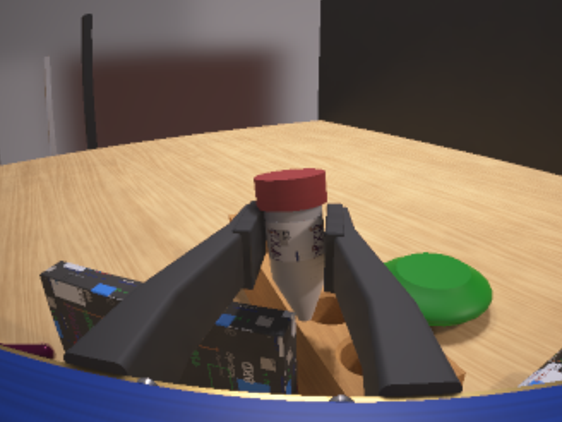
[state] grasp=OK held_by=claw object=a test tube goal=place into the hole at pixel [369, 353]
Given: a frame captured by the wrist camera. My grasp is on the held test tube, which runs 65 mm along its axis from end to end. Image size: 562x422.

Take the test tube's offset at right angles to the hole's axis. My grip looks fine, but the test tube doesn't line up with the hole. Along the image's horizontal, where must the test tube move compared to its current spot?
To the right of it.

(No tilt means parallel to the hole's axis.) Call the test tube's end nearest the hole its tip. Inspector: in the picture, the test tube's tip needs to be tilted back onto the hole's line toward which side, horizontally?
Left

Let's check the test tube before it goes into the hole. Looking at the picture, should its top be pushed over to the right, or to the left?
Right

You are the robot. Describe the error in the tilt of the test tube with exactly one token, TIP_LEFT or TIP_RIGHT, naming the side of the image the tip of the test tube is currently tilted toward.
TIP_RIGHT

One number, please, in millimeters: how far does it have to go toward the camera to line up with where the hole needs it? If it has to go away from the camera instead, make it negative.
+13 mm

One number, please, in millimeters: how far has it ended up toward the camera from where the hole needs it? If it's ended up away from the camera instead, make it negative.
-13 mm

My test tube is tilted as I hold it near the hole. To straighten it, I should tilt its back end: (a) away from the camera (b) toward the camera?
b
